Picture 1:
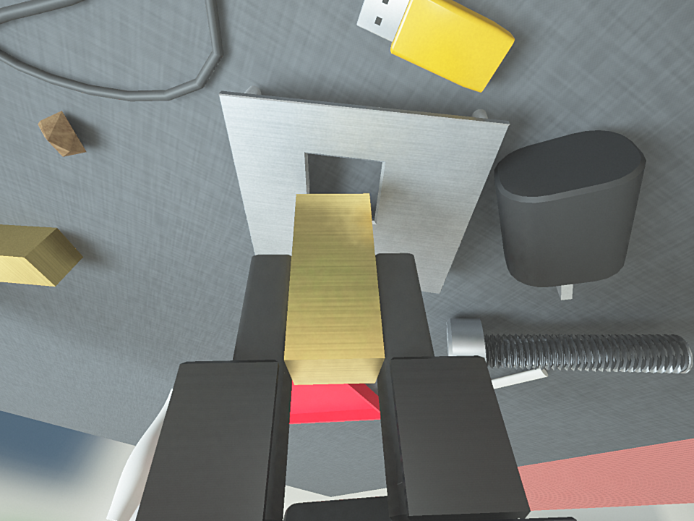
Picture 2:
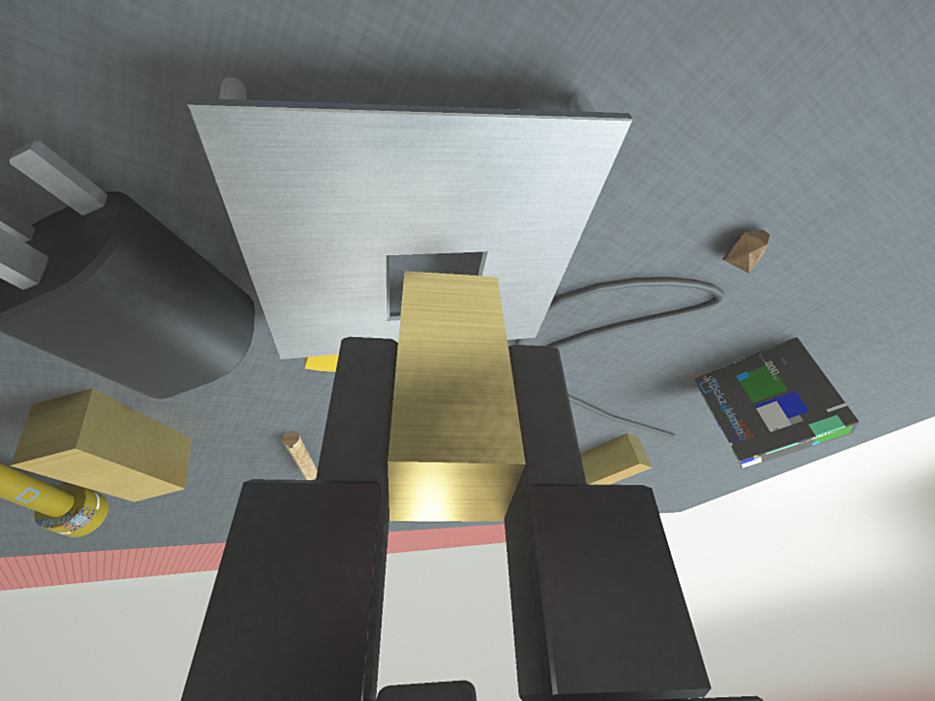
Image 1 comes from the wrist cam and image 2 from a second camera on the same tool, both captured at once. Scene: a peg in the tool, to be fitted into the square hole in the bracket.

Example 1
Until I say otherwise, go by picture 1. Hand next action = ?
Swing the peg's tail end 12 degrees left and 7 degrees closer to the camera, pivoting on its leading end. Move the peg 1 mm right and 4 mm closer to the camera. Then push it straight in.
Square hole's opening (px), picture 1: [342, 191]
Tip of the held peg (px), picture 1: [333, 218]
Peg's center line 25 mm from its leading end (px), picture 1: [333, 275]
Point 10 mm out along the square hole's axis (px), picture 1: [338, 206]
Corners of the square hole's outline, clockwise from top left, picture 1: [307, 154], [382, 163], [374, 222], [309, 214]
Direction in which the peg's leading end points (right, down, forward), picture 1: [-0.03, -0.84, 0.55]
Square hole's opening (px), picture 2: [434, 288]
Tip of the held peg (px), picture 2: [448, 309]
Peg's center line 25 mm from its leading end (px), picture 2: [449, 374]
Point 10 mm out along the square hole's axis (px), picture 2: [439, 313]
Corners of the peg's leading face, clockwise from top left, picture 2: [404, 271], [497, 277], [484, 342], [403, 338]
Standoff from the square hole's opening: 12 mm
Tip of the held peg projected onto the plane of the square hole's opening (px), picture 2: [441, 279]
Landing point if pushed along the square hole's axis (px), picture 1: [338, 199]
